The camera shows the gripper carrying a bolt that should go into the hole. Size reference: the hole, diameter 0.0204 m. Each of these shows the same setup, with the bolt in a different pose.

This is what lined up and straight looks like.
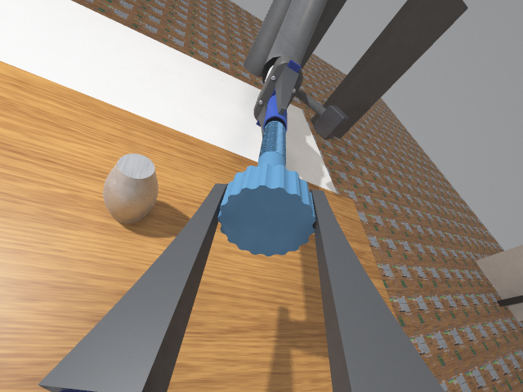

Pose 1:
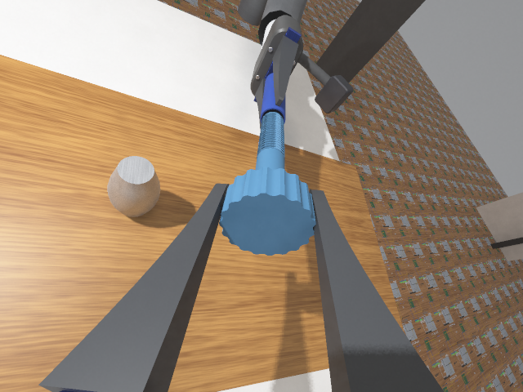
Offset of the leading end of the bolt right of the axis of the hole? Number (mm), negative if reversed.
0.0
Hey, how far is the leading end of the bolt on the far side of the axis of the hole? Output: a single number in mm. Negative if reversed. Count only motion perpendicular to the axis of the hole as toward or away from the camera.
0.0
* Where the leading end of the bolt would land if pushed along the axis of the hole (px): (272,119)
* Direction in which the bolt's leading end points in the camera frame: [0.06, -0.67, 0.74]
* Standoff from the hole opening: 3.9 mm
